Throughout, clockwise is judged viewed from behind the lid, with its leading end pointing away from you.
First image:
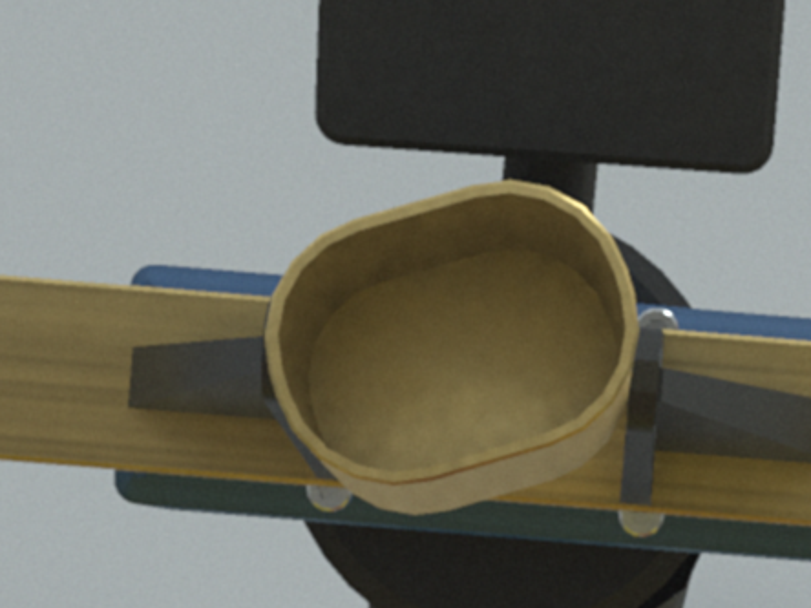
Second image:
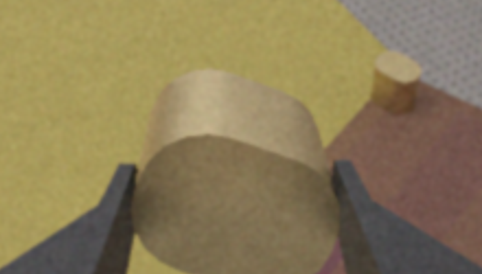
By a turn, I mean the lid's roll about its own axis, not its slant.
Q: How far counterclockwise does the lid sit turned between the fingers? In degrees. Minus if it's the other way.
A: -21
